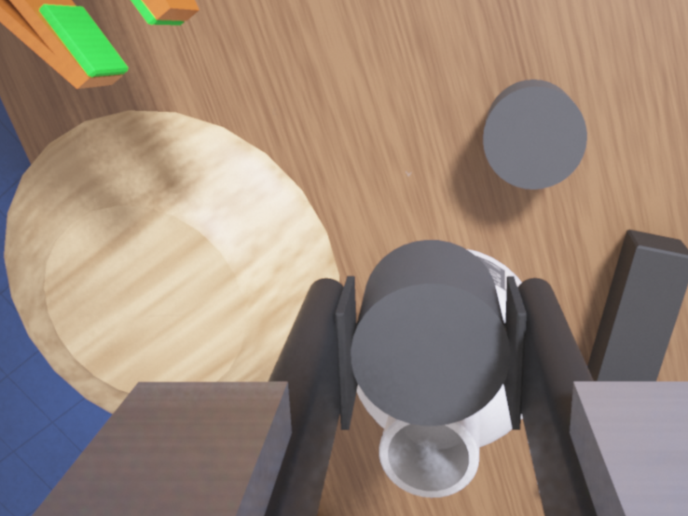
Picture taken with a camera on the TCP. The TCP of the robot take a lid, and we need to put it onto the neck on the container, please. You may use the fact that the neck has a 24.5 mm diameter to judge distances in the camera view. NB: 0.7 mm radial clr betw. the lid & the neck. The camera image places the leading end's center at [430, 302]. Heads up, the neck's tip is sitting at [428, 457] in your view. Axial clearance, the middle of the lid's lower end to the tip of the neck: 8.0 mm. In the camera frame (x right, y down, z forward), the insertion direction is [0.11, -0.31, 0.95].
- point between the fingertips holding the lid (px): [430, 329]
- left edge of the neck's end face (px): [381, 446]
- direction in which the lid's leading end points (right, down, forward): [0.00, -0.32, 0.95]
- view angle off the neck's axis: 36 degrees
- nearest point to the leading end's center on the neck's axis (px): [424, 478]
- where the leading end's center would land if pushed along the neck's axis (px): [434, 288]
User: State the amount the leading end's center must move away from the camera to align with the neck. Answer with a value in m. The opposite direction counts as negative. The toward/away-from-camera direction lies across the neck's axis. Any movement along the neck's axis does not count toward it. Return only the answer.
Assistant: +0.0438
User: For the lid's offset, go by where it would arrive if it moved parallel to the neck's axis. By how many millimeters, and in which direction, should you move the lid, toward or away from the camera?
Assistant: 43.8 mm away from the camera
